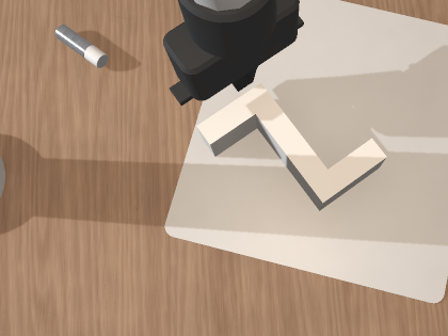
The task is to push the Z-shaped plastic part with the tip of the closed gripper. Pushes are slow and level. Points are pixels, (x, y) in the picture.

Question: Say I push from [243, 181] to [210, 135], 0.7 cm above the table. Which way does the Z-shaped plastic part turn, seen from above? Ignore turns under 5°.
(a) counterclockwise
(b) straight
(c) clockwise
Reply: c

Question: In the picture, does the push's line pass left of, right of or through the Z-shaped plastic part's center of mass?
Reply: Left of it

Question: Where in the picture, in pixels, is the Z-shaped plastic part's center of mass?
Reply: [290, 147]

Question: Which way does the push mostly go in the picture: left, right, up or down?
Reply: up
